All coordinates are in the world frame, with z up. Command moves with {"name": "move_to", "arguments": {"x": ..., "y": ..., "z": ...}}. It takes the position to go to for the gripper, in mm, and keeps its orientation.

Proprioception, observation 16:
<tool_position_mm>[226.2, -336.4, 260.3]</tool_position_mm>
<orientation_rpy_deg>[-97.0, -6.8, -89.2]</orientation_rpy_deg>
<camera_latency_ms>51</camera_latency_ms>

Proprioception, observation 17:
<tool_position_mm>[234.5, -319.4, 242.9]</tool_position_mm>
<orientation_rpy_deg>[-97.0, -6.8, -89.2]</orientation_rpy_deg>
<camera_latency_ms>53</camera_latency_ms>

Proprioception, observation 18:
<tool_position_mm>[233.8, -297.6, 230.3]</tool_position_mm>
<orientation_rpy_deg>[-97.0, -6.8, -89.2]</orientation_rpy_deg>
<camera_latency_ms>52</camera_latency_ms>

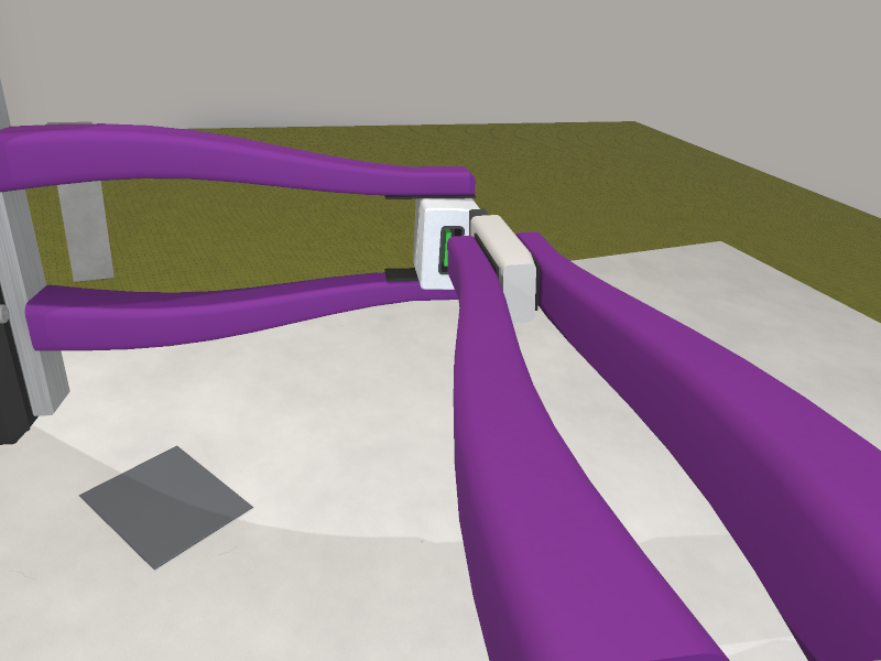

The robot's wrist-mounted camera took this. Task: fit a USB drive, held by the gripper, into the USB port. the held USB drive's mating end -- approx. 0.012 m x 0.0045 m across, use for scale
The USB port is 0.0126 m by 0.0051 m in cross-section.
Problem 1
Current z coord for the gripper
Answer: 230.3 mm

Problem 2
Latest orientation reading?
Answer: [-97.0, -6.8, -89.2]
